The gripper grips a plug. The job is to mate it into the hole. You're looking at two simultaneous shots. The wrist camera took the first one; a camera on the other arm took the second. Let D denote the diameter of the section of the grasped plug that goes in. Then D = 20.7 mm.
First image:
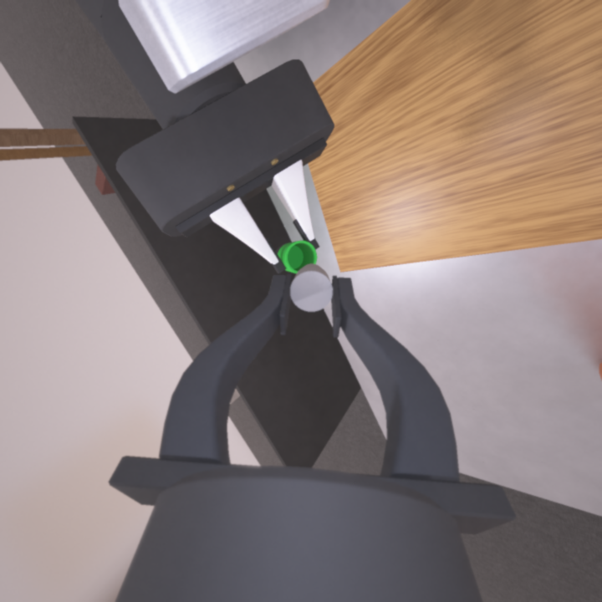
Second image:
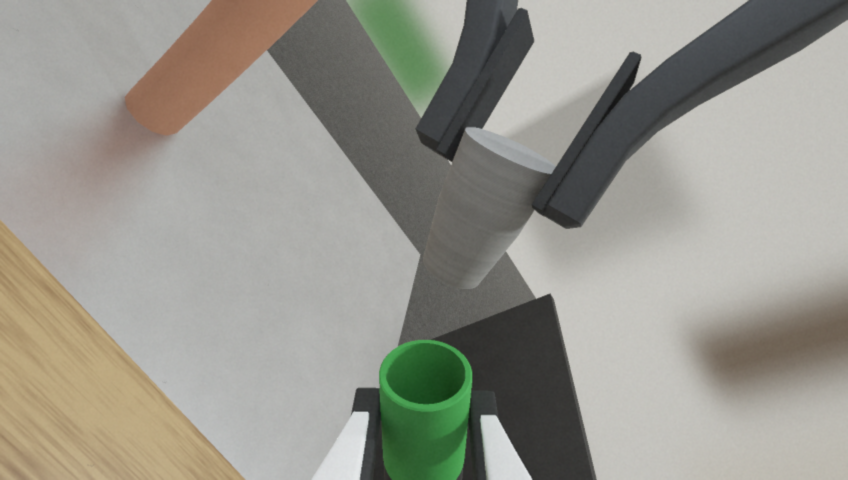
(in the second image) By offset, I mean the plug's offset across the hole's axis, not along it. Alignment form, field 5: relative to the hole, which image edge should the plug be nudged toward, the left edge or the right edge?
Left edge
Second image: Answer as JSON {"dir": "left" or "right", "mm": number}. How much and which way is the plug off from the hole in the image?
{"dir": "right", "mm": 5.6}
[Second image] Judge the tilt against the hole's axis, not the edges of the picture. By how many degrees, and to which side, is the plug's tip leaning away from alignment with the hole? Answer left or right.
21 degrees, left
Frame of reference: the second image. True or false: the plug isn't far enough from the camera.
False
